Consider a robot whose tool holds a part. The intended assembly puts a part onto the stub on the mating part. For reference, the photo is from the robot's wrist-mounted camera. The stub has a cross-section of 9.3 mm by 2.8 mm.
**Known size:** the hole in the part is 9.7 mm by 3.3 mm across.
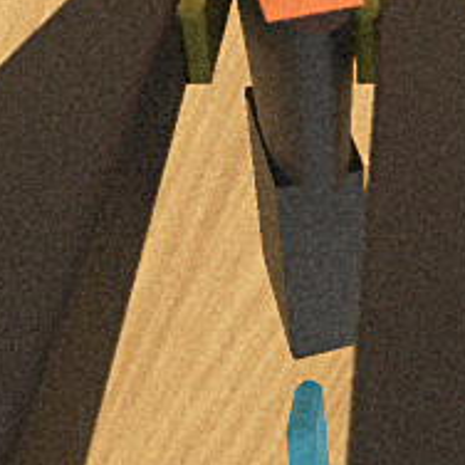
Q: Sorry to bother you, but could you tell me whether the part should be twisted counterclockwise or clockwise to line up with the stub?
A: Clockwise

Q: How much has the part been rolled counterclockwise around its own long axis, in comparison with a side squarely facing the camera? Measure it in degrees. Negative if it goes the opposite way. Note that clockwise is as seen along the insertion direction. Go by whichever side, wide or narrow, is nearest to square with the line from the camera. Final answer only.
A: 10

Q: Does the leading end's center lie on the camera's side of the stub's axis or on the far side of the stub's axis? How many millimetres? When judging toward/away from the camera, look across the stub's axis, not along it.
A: far side, 1.0 mm

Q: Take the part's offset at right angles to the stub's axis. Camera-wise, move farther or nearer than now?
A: Nearer

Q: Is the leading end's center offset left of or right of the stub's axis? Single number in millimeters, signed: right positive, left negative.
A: 2.0

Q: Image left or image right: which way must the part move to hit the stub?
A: Image left

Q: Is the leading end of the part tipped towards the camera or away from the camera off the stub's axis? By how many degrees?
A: away, 19 deg

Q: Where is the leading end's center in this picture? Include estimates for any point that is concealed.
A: (315, 296)

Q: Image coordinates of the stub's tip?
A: (304, 403)

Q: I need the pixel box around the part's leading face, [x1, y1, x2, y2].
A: [262, 237, 373, 363]

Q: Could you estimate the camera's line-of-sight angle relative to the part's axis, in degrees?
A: 42 deg

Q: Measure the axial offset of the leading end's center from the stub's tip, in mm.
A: 10.6 mm

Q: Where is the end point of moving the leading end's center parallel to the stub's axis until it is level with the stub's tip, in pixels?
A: (324, 394)

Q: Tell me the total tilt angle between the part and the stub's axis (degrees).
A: 19 deg
